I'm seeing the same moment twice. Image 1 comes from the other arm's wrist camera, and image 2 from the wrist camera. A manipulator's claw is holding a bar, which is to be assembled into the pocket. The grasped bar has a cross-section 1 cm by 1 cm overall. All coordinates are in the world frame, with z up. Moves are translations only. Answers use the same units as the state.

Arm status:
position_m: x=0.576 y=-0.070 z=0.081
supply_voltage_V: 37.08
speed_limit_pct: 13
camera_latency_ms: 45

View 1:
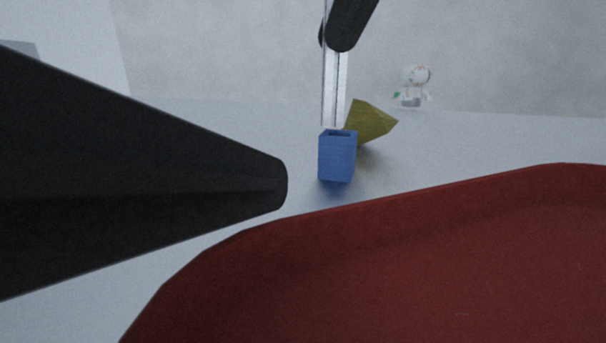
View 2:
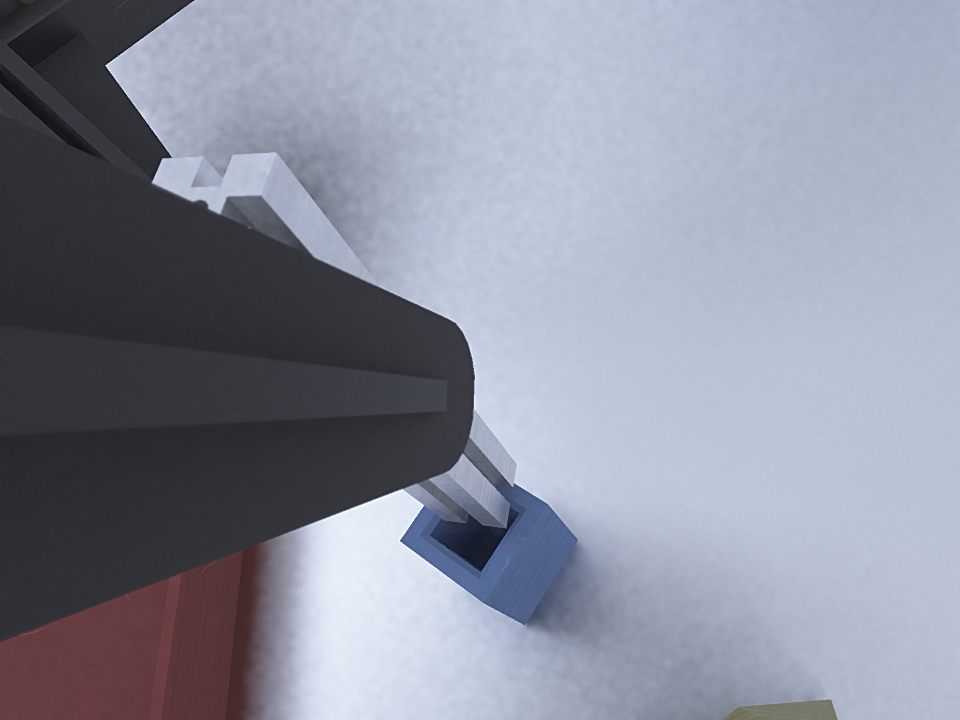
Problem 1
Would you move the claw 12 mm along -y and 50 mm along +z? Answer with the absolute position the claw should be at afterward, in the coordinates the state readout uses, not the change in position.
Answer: x=0.576 y=-0.082 z=0.131
